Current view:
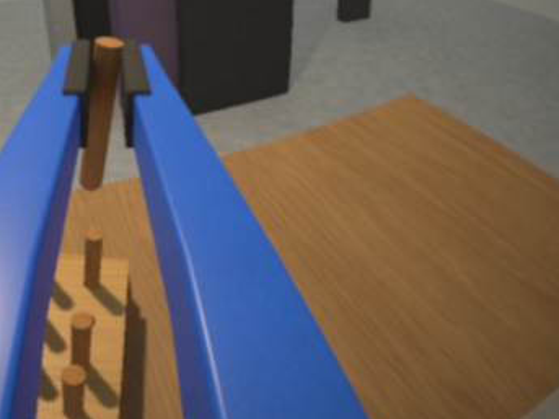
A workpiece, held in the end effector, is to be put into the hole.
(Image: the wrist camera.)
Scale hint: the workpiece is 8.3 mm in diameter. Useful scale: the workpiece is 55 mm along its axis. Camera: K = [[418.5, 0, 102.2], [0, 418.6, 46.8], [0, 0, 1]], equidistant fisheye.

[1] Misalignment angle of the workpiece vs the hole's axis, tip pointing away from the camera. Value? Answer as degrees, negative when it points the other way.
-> 0
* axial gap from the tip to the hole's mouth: 86.7 mm
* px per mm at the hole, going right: 2.1
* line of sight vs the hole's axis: 33 deg
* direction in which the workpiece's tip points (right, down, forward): [-0.12, 0.93, 0.34]
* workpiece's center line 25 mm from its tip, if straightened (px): x=92, y=128
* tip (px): x=89, y=188
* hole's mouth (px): x=86, y=321
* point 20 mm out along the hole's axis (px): x=87, y=298
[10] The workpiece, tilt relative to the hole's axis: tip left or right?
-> left
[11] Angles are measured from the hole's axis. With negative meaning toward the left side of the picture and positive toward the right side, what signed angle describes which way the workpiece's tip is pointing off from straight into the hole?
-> -4°
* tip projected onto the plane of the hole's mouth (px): x=84, y=320
